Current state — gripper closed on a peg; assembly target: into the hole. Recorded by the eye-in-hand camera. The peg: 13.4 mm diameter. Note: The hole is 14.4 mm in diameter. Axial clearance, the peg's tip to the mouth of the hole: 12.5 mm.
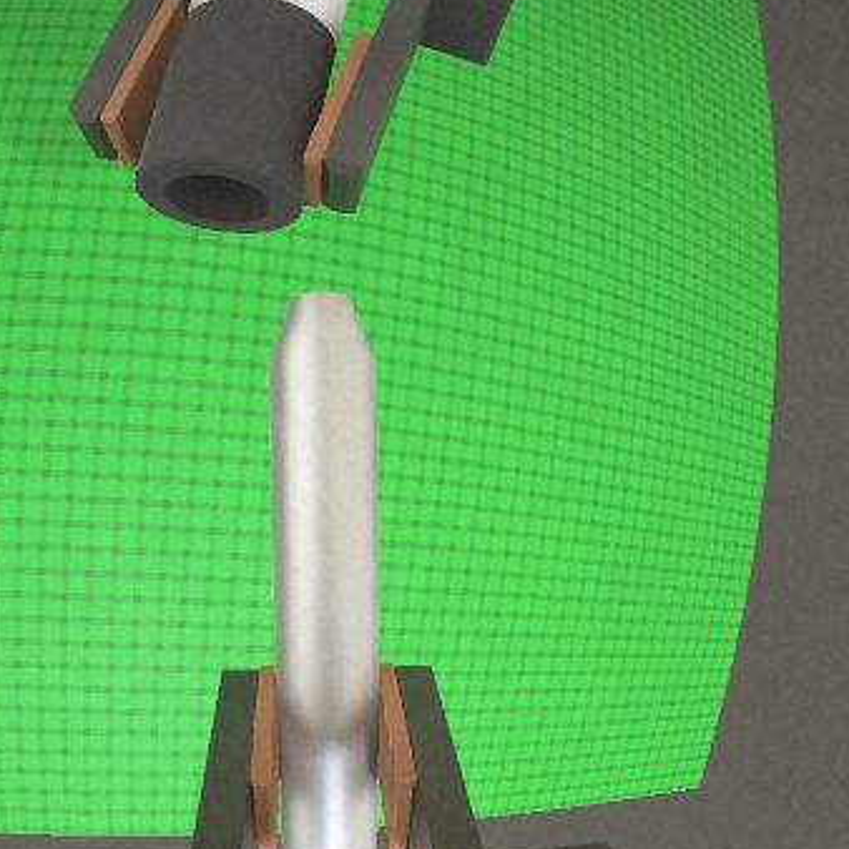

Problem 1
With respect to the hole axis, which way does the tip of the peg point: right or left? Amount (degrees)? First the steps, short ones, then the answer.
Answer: Tip at (320, 300)
50 mm back along its center line: (327, 692)
If it were straight, that would be at (253, 693)
The difference has a component of 75.2 px right
At about 7.77 px/mm, that's 75.2 / 7.77 = 9.7 mm
Its rear end leans asin(9.7 / 50) = 11° that way, so its tip points left
So: 11 degrees left
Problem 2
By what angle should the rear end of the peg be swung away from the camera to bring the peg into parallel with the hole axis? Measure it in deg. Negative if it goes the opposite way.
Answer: -2
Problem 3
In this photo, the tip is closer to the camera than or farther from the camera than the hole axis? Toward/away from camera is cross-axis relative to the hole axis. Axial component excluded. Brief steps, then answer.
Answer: Tip at (320, 300), hole at (217, 199)
Gap along the axis ≈ 12.5 mm
Pushed straight in, it lands at (336, 214)
Its miss has a component of 6.8 px closer to the camera
Scale that way ≈ 3.21 px/mm
Offset = 6.8 / 3.21 = 2.1 mm
So: Closer
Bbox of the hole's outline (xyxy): [163, 174, 271, 222]
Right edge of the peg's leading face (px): (350, 301)
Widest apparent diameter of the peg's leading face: 61 px
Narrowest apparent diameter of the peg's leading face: 15 px
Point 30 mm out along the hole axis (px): (171, 416)
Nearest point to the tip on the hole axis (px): (198, 284)
